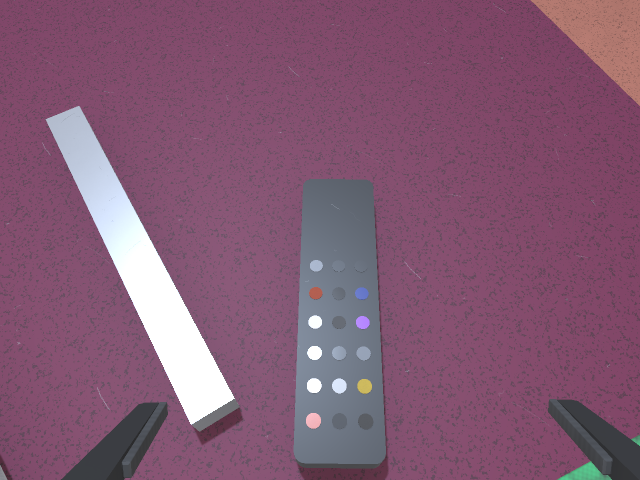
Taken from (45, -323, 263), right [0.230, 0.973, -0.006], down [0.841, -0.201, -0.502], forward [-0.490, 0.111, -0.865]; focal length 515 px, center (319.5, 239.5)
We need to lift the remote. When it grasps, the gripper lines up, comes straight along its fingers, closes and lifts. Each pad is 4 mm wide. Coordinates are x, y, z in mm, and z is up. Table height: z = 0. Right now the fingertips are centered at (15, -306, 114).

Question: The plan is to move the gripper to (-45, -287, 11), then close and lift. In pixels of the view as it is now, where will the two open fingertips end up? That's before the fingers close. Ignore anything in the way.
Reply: (247, 325) and (454, 323)

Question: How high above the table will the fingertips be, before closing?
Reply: 11 mm

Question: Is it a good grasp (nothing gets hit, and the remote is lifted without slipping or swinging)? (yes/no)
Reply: yes
